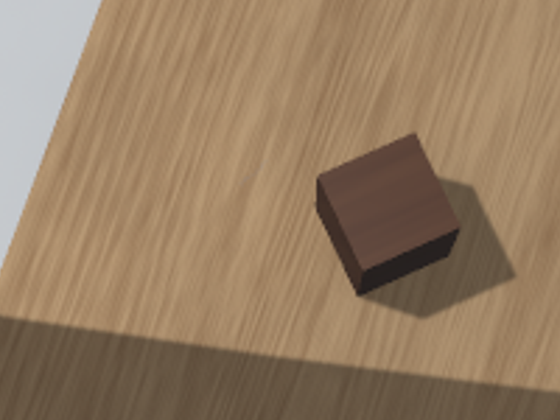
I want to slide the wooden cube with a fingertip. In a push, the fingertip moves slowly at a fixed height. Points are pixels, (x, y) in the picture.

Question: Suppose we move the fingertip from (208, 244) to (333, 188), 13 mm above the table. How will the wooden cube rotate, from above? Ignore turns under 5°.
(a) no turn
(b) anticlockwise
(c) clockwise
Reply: c
